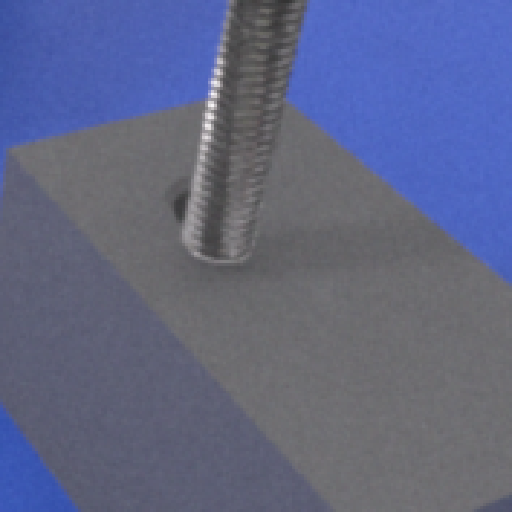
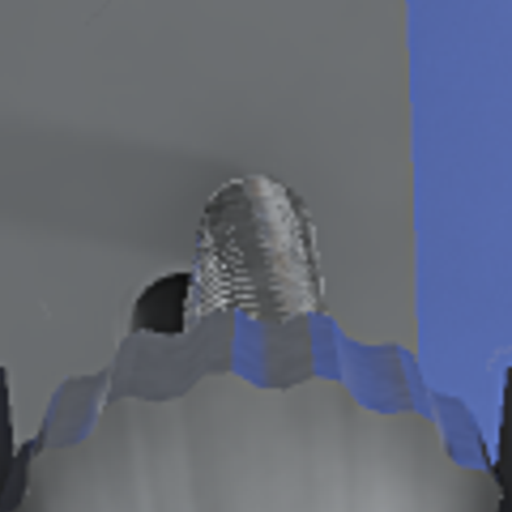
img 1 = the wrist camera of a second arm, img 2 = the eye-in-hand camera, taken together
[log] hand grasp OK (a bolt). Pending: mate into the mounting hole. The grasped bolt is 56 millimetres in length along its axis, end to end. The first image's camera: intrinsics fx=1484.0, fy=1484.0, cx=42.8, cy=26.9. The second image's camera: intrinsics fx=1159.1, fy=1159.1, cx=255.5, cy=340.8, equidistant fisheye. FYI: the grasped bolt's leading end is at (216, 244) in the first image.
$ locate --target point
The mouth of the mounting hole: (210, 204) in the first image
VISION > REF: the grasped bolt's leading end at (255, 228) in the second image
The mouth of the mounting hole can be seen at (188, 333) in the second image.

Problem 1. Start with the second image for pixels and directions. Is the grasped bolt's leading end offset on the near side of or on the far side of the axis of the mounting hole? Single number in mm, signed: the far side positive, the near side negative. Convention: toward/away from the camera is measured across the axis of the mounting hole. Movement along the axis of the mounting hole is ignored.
-11
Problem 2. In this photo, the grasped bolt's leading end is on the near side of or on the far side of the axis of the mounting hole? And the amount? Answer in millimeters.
11 mm to the near side
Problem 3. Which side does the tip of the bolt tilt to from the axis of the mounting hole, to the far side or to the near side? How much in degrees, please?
0 deg
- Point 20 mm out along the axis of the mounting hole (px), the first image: (234, 88)
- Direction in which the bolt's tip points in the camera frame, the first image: [-0.11, 0.86, 0.50]
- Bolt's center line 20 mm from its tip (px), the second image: (255, 313)
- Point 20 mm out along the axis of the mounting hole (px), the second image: (174, 434)
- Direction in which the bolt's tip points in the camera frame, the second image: [0.00, -0.39, 0.92]
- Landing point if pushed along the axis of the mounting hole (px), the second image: (255, 220)
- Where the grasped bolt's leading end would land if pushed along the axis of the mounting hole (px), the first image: (213, 257)
